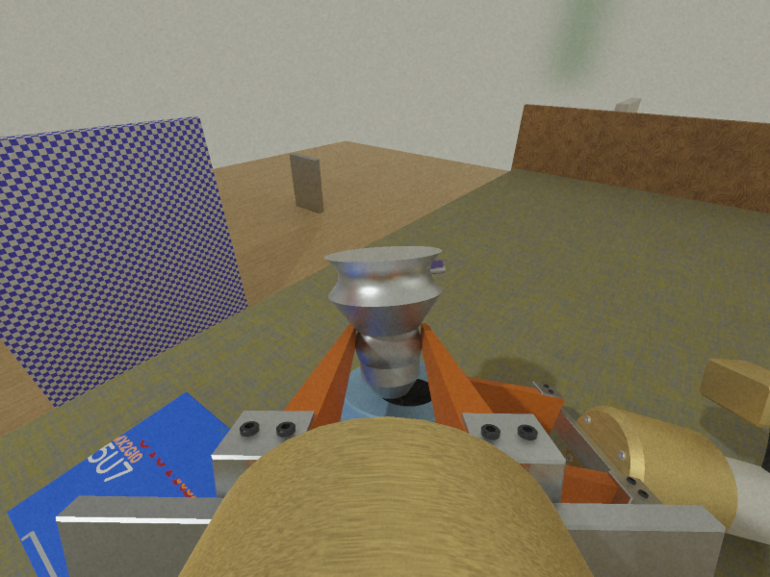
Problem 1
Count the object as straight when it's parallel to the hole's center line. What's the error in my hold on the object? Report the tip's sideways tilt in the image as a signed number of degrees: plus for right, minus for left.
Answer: 4°
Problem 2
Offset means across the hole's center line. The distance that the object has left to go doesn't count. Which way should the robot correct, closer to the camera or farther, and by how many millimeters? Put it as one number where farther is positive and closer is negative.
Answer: +6 mm
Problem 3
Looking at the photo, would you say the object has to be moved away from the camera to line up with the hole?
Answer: Yes
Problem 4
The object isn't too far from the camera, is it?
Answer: No, it isn't.
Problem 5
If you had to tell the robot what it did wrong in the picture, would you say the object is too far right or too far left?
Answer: I'd say it's too far left.
